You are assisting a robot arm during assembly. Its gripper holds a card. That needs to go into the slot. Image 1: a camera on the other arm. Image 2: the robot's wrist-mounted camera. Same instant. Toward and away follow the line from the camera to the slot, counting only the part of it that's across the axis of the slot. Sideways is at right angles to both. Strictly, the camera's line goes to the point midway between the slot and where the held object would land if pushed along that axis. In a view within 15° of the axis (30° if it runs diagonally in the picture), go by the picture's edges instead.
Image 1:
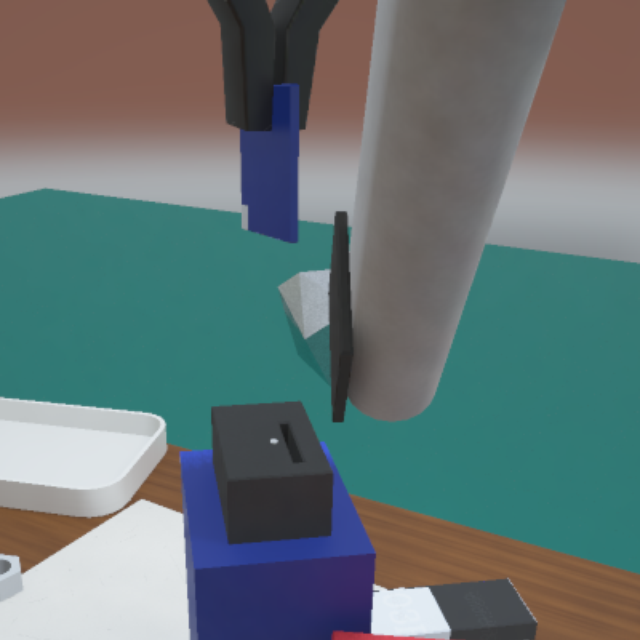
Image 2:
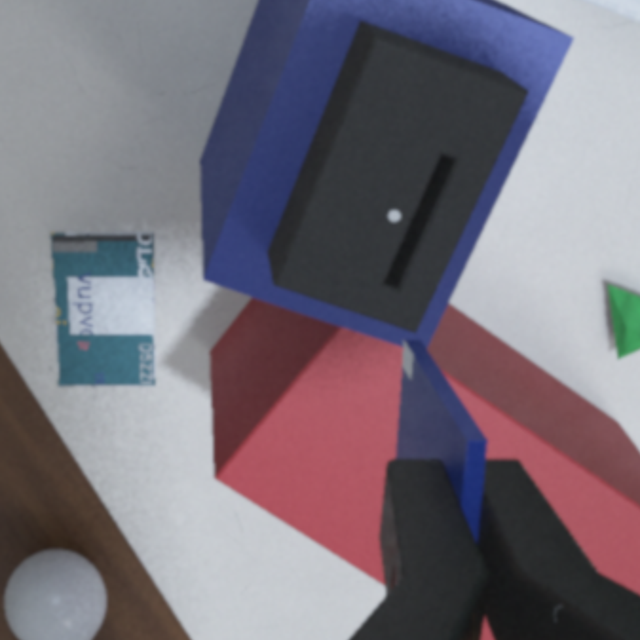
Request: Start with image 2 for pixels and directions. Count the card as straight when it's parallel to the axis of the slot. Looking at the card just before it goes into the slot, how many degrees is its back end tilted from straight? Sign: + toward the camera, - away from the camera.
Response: +3°

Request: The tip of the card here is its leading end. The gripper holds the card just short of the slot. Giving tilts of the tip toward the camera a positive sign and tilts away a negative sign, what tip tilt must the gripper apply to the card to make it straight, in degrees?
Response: +3°

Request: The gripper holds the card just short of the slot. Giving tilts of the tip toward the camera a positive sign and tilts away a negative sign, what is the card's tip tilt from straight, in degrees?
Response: -3°

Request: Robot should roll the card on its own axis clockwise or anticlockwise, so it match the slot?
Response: clockwise

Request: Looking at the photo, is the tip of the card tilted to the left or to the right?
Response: To the left.

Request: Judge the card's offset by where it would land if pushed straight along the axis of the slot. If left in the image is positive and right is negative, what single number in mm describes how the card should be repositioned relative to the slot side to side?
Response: -14.6 mm

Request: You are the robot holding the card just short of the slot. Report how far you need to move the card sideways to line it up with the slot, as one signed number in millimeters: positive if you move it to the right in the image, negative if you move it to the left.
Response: +14.6 mm

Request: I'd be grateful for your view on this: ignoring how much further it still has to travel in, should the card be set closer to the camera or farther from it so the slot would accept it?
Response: closer

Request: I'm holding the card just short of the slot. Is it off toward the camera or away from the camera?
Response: It's off away from the camera.

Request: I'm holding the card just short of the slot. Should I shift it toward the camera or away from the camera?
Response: I should shift it toward the camera.
